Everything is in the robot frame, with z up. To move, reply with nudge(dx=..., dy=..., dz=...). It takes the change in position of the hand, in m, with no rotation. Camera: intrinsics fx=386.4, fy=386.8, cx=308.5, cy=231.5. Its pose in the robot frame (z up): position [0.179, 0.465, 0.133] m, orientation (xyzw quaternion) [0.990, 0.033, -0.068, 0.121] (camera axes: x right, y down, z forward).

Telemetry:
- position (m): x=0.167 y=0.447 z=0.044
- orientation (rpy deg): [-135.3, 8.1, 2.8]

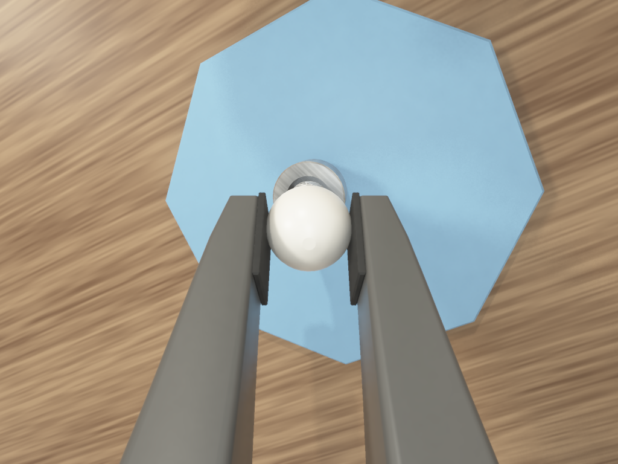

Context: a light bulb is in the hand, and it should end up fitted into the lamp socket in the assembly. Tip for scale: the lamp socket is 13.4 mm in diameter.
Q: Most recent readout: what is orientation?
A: [-135.3, 8.1, 2.8]
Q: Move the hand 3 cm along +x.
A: nudge(dx=0.030, dy=0.000, dz=0.000)
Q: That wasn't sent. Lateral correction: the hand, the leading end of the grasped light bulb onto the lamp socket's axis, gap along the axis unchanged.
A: nudge(dx=-0.001, dy=0.000, dz=0.000)
